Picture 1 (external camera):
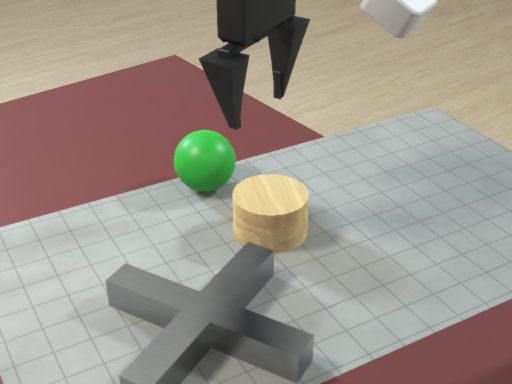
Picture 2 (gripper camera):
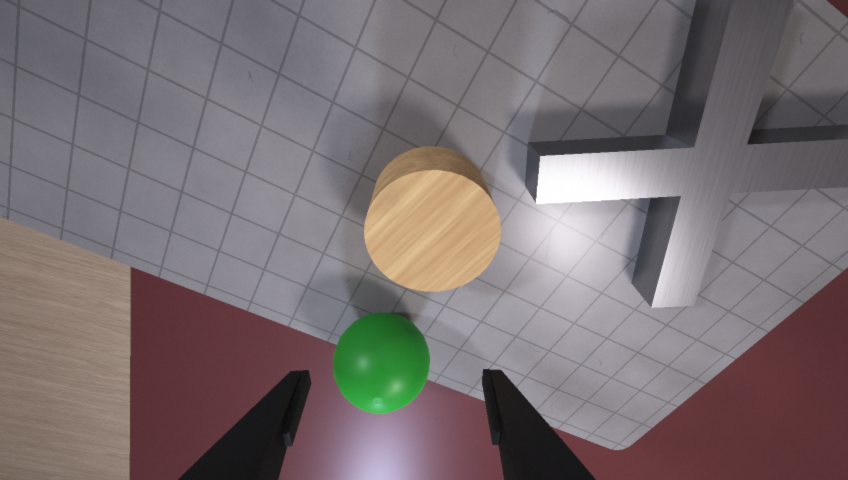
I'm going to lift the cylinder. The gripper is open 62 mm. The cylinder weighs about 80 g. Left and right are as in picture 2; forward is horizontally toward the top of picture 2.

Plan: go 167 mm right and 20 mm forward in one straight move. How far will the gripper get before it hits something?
All the way
